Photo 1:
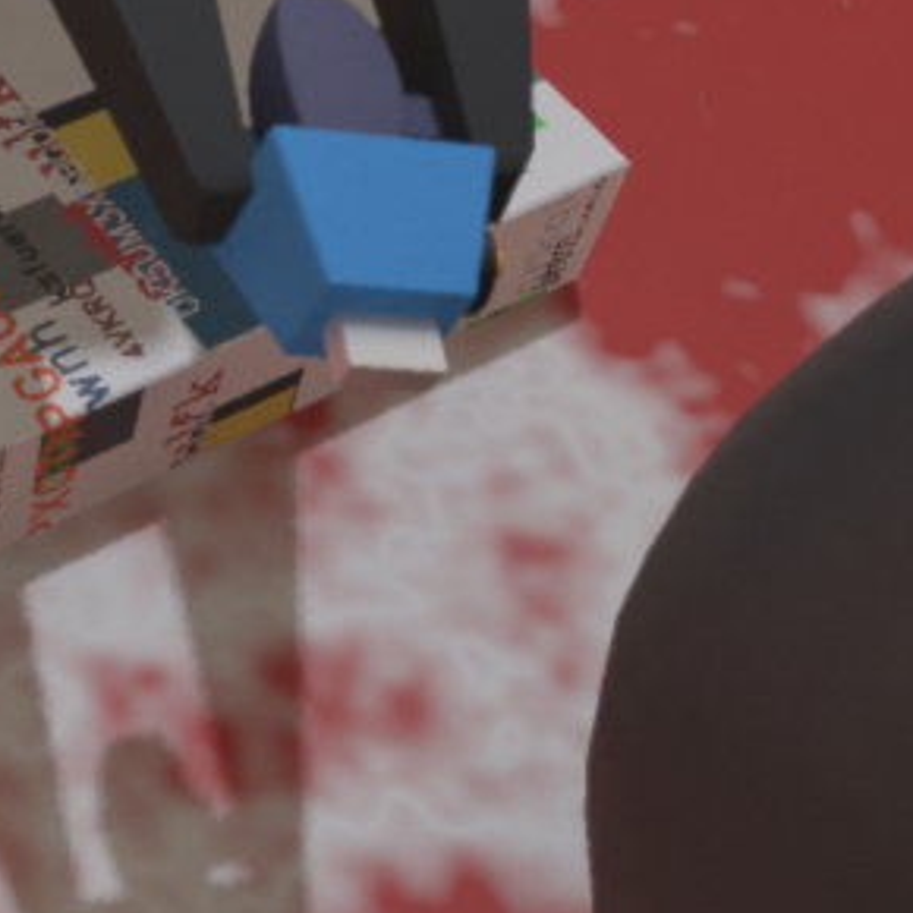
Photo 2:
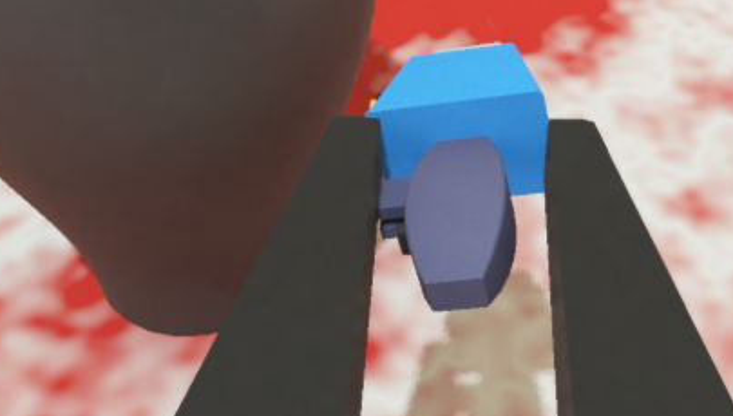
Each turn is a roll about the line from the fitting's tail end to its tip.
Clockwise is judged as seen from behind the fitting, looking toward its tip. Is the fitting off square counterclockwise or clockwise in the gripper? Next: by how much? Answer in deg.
counterclockwise, 11°

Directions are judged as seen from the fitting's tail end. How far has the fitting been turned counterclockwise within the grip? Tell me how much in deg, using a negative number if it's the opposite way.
11

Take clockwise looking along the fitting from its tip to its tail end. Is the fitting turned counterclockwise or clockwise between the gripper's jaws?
clockwise
